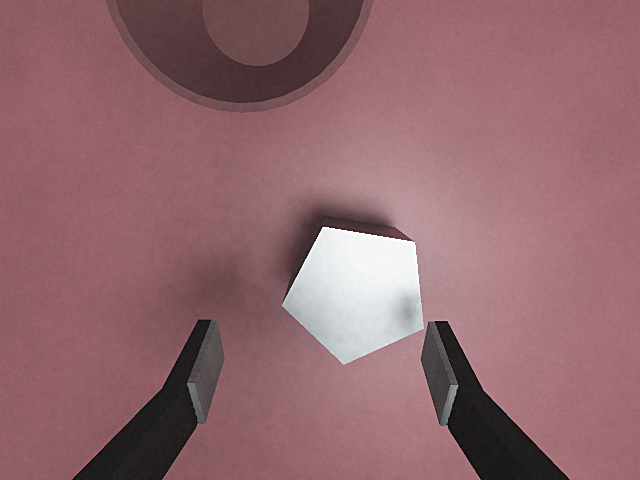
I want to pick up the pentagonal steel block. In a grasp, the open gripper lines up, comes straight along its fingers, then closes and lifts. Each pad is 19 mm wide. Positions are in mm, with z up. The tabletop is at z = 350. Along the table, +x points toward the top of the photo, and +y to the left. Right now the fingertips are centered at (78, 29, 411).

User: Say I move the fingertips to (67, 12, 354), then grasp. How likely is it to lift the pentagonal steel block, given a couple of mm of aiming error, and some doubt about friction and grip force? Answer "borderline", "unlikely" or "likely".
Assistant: borderline

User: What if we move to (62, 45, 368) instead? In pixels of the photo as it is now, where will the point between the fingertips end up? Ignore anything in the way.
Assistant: (290, 331)

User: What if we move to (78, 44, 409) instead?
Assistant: (282, 337)
